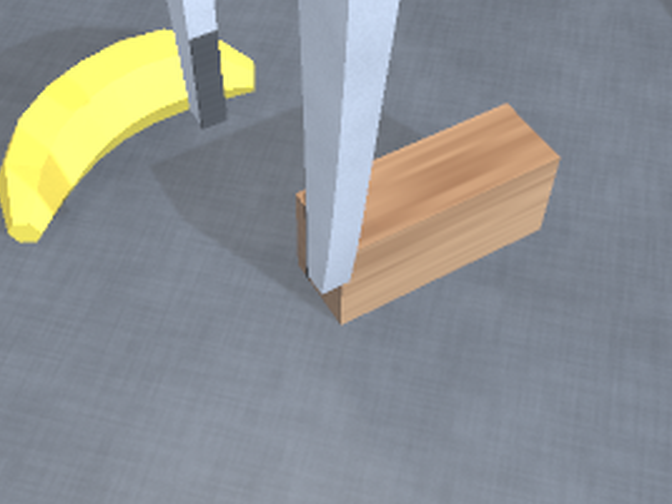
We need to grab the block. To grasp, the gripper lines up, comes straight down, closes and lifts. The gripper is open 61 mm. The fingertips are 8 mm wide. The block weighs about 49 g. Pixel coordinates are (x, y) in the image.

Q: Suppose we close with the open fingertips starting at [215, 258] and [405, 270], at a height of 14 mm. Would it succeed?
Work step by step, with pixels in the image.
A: Way in: a finger hits the block at [413, 217].
Answer: No
